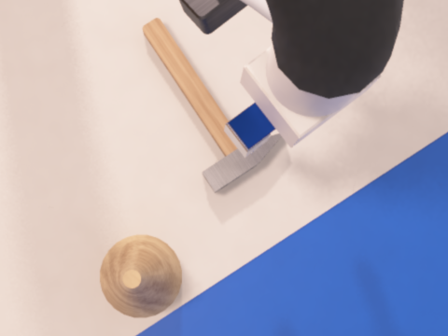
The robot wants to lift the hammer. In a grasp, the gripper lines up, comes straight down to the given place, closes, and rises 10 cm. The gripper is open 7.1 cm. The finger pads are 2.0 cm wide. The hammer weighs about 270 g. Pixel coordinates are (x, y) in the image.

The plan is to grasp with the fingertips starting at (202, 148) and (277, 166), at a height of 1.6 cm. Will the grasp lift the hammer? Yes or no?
Yes
